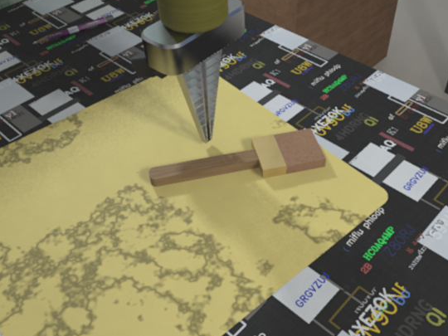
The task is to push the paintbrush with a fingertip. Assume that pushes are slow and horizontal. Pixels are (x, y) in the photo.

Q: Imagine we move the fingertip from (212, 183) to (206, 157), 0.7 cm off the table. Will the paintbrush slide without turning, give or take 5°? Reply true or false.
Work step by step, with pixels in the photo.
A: In the photo, it goes mostly up.
The center of mass is at (255, 158).
The push's line passes left of the center of mass.
Pushing up, left of the center of mass, turns it clockwise.
Answer: false
